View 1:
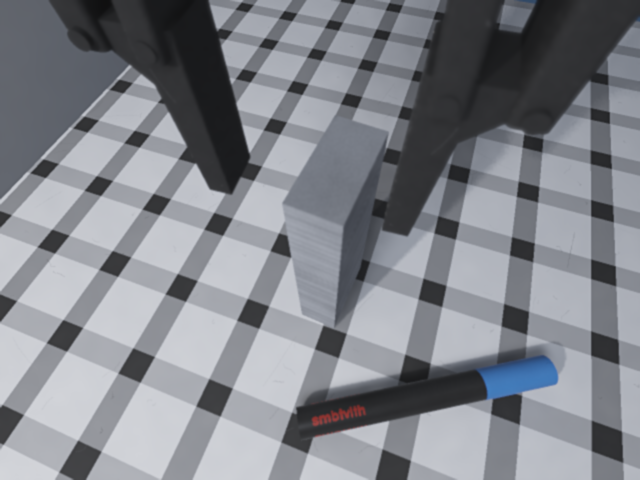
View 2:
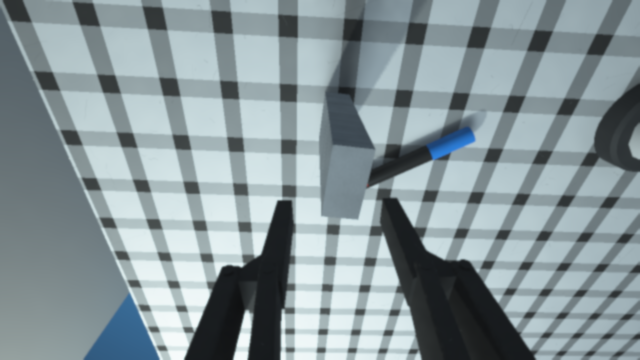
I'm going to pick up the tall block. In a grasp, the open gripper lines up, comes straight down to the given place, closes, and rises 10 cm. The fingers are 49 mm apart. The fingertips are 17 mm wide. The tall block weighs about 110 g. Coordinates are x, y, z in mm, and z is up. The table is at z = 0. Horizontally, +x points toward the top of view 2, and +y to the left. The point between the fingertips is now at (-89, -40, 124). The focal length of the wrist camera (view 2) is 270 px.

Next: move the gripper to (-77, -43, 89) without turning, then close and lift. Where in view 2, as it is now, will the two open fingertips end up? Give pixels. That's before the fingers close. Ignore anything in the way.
(300, 164) and (375, 163)

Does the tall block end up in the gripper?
Yes.

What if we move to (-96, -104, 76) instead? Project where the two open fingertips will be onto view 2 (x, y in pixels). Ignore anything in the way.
(386, 179) and (453, 178)

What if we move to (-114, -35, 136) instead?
(285, 259) and (371, 257)

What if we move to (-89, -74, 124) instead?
(354, 212) and (441, 210)

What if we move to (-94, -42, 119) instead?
(297, 214) and (381, 212)

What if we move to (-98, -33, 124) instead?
(281, 225) and (366, 223)

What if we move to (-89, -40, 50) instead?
(299, 155) and (361, 154)

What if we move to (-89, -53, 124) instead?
(316, 212) and (403, 210)
